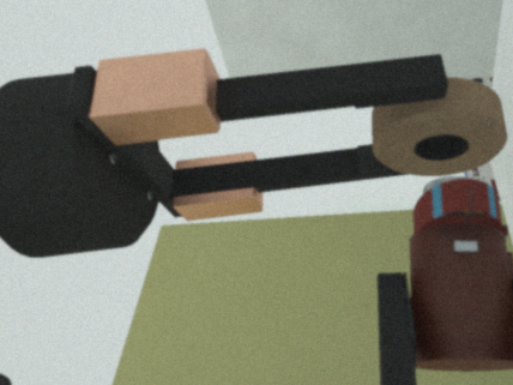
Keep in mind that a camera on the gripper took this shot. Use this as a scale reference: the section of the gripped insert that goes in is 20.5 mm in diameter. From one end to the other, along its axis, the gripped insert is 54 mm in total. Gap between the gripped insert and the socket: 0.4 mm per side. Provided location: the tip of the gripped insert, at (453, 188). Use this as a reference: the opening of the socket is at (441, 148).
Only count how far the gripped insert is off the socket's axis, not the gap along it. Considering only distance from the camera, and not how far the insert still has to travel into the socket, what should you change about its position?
Move it farther from the camera
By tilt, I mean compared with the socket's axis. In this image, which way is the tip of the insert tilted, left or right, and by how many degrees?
Right, 2.1 degrees
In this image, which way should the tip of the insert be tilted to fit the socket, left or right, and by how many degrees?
Left, 2.1 degrees
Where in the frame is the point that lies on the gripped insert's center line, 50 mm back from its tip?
(464, 349)
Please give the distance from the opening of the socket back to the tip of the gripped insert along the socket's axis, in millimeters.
24 mm
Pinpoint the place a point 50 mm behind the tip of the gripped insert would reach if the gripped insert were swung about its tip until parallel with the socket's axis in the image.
(471, 349)
